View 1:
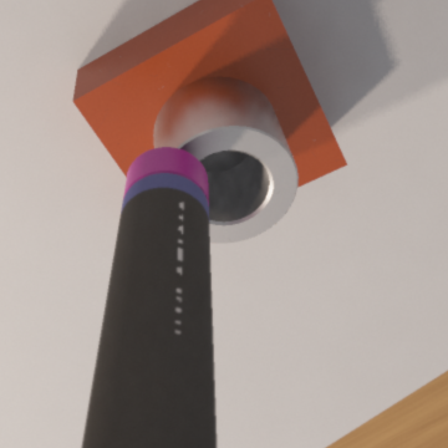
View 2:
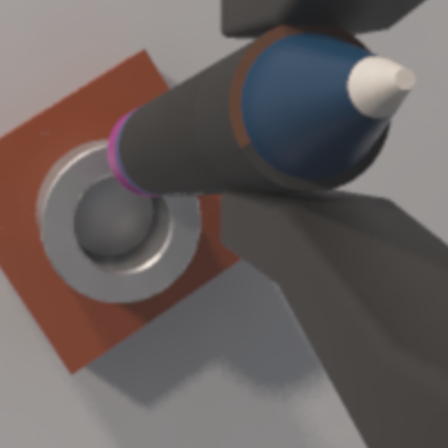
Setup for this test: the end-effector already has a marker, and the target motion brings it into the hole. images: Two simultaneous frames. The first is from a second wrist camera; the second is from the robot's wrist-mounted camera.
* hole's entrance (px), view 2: [122, 223]
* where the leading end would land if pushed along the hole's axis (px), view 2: [147, 151]
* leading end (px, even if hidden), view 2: [151, 152]
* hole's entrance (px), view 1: [227, 189]
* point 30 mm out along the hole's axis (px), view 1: [248, 279]
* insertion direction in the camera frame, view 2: [-0.22, 0.00, 0.98]
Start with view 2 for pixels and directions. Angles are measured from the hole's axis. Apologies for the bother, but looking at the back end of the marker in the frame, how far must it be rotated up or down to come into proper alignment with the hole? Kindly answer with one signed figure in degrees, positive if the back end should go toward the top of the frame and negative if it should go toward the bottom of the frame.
-5°
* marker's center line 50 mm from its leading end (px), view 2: [212, 134]
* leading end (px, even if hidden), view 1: [167, 180]
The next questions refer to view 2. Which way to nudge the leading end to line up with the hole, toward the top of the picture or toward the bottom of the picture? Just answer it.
down
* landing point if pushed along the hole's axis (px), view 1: [166, 169]
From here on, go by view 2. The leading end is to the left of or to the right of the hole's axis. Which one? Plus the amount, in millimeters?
right, 4.9 mm
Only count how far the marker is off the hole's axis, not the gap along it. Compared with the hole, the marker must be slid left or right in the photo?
Left
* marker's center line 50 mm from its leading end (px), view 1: [155, 357]
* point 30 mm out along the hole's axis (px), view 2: [145, 242]
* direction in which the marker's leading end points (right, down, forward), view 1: [0.07, -0.56, 0.83]
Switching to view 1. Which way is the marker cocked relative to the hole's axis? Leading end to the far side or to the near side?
far side
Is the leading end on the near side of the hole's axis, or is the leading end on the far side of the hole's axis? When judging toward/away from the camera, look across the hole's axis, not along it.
near side
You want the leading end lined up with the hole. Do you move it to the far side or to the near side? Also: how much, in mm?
far side, 7.9 mm
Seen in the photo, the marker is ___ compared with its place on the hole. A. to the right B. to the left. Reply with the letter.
B
